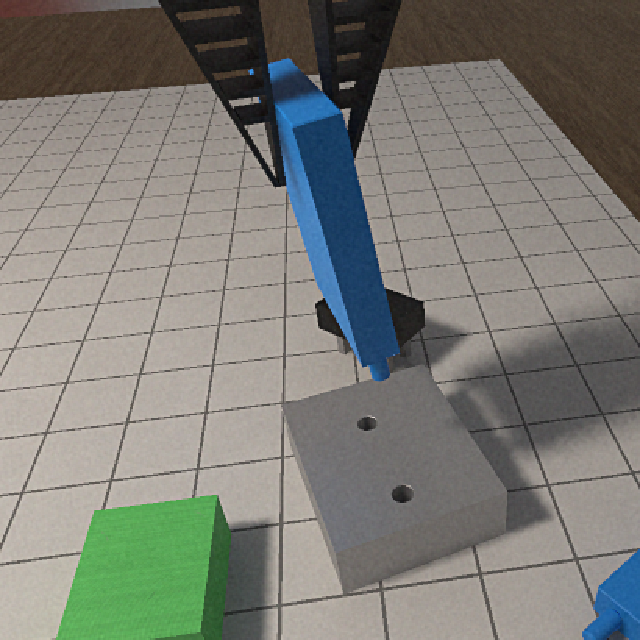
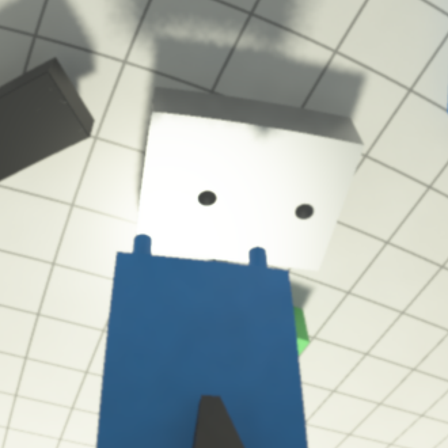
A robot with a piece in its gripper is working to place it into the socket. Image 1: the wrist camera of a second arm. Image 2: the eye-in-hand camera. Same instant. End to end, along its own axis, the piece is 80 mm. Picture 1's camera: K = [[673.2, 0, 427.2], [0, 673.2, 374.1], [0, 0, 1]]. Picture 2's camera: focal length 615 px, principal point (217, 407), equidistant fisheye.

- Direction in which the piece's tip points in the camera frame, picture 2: [-0.02, -0.86, 0.51]
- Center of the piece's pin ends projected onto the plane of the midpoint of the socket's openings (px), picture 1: (372, 414)

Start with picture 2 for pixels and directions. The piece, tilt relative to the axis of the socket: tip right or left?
Right

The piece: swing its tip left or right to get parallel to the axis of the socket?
Left
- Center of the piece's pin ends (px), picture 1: (363, 345)
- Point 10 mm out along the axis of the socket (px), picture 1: (381, 434)
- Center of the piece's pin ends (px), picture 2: (200, 244)
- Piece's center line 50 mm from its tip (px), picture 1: (323, 202)

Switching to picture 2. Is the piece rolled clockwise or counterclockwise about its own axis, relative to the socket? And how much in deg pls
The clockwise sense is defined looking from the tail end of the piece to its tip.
0°

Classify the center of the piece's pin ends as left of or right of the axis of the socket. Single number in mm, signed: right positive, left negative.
-18.6

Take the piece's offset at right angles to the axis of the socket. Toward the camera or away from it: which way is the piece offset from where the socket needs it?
Toward

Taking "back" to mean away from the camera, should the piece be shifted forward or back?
back
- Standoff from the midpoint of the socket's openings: 29.9 mm
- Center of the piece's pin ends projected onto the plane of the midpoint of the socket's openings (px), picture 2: (198, 190)
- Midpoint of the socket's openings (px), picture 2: (256, 204)
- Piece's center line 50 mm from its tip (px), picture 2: (201, 389)
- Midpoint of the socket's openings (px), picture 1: (384, 456)
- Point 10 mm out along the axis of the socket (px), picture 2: (259, 221)

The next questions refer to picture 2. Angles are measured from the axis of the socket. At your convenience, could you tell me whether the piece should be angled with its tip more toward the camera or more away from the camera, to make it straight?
Away
